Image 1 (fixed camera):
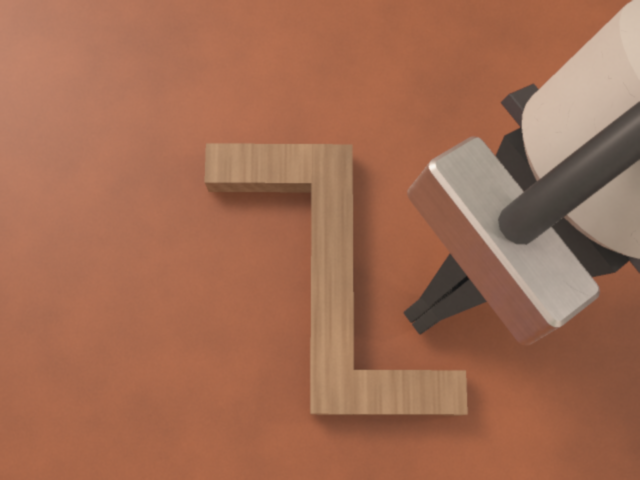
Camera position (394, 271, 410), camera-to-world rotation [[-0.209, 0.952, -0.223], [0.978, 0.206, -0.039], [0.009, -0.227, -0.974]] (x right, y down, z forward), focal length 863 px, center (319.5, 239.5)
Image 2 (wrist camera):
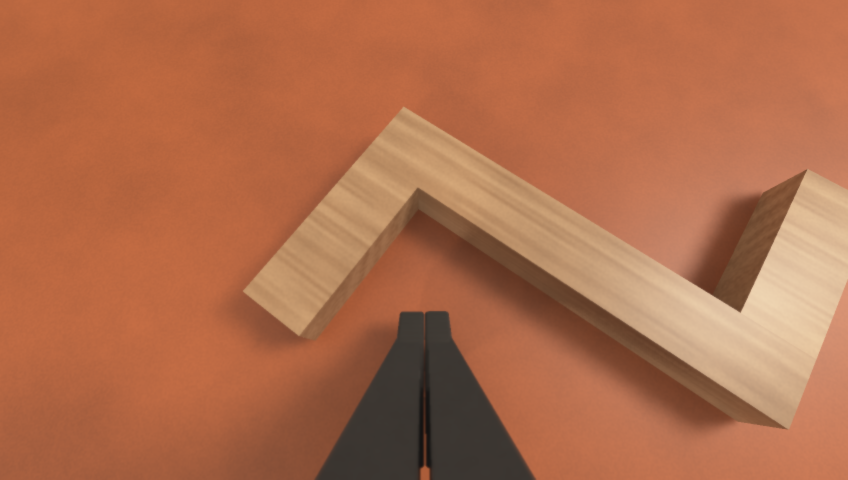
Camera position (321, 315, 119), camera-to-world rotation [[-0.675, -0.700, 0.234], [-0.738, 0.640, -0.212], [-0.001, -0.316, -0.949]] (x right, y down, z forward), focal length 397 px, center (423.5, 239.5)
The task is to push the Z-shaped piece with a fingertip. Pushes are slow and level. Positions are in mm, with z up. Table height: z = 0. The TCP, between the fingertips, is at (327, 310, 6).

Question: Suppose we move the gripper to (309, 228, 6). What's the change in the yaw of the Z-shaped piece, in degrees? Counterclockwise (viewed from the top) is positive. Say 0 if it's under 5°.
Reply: 0

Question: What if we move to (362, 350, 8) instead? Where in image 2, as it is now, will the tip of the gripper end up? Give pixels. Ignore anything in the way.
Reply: (225, 349)

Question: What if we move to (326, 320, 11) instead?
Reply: (399, 372)

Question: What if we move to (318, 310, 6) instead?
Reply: (447, 369)
